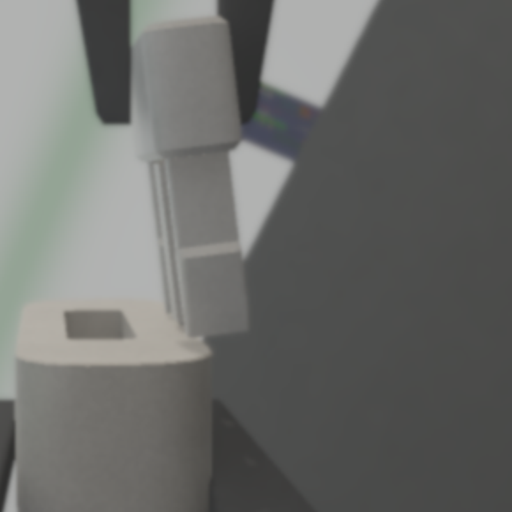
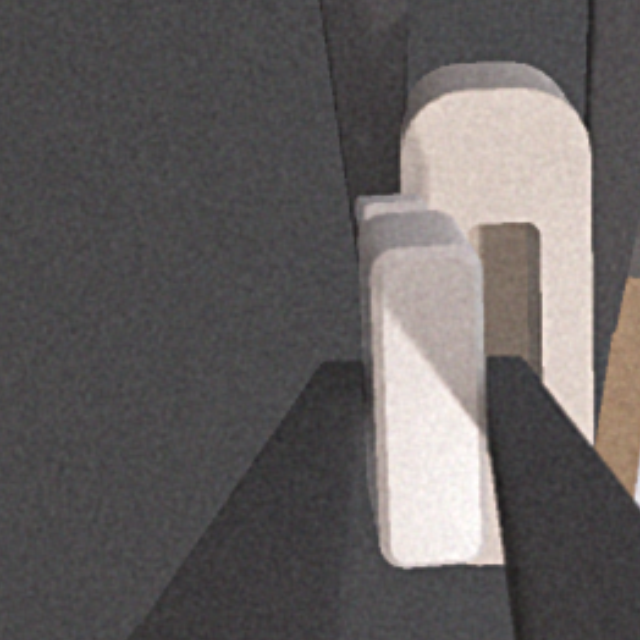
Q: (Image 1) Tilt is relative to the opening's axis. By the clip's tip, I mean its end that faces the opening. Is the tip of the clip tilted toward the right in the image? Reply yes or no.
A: yes

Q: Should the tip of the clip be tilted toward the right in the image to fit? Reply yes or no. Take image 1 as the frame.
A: no

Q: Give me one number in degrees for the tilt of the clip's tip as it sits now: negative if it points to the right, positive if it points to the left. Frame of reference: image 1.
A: -7°

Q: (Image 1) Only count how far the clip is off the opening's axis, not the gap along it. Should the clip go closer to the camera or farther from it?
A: Farther

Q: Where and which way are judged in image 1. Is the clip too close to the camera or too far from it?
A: Too close

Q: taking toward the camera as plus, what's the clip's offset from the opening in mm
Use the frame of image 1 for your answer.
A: +4.8 mm

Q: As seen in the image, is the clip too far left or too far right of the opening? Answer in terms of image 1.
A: Too far right

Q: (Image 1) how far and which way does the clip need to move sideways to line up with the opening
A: 14.7 mm left
